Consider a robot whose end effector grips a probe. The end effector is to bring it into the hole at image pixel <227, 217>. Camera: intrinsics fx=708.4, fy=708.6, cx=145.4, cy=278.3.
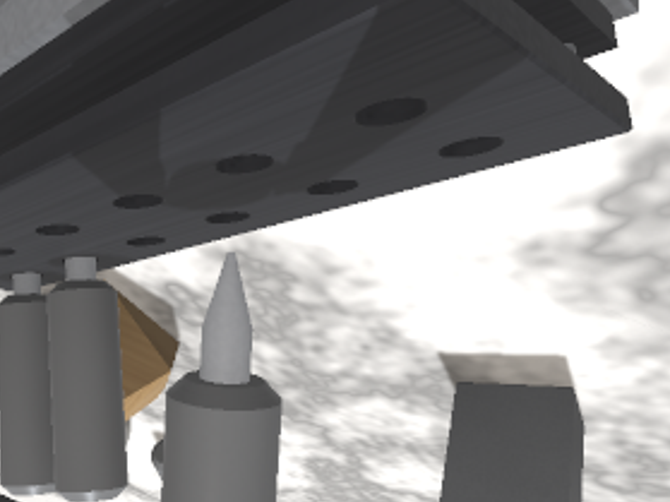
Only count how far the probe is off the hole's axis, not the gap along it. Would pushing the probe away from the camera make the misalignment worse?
No
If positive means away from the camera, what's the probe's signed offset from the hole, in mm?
-27 mm
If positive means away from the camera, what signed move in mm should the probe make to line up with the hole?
+27 mm
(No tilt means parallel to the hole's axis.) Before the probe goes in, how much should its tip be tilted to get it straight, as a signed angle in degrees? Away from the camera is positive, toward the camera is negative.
+13°
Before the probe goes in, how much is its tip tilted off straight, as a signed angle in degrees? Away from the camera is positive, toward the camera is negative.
-13°
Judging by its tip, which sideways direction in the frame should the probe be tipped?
Left
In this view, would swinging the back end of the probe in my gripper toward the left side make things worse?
Yes
